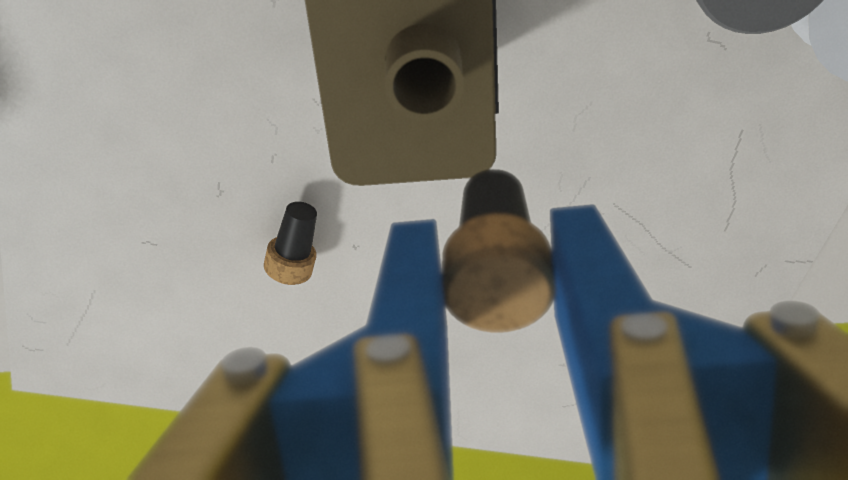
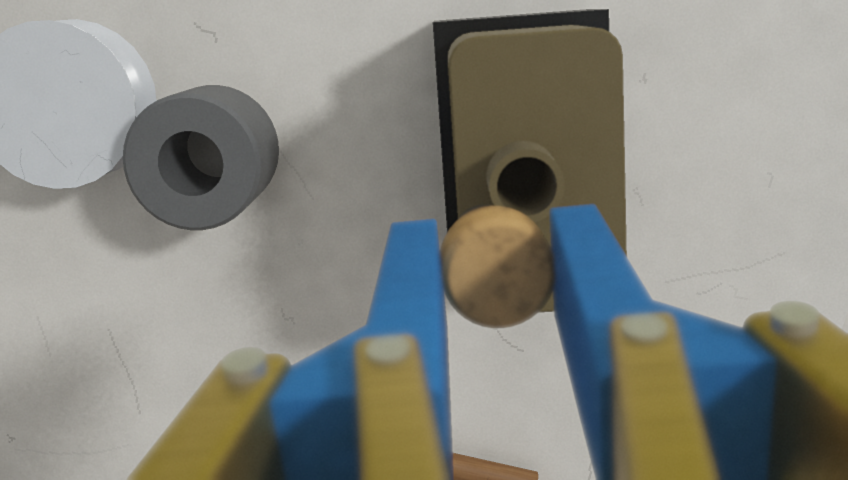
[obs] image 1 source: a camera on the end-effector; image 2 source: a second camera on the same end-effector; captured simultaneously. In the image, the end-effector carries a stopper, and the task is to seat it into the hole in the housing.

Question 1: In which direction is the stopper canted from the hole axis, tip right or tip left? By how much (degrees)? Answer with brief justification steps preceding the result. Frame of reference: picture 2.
Tip at [483, 233]
20 mm back along its center line: [496, 265]
If it were straight, that would be at [489, 266]
The difference has a component of 6.7 px right
At about 6.89 px/mm, that's 6.7 / 6.89 = 1.0 mm
Its back end leans asin(1.0 / 20) = 3° that way, so its tip points left
=> 3° left

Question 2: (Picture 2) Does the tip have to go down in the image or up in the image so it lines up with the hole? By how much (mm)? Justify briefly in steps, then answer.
Tip at [483, 233], hole at [526, 186]
Gap along the axis ≈ 38.8 mm
Pushed straight in, it lands at [476, 189]
Its miss has a component of 2.9 px down in the image
Scale that way ≈ 4.73 px/mm
Offset = 2.9 / 4.73 = 0.6 mm
=> 0.6 mm up
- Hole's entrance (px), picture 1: [424, 86]
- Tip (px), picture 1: [493, 194]
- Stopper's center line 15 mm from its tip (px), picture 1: [496, 251]
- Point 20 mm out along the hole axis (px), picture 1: [426, 138]
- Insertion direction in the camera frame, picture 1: [-0.02, -0.61, 0.79]
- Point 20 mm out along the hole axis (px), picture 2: [536, 206]
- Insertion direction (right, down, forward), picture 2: [0.02, -0.25, 0.97]
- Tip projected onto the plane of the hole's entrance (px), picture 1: [477, 82]
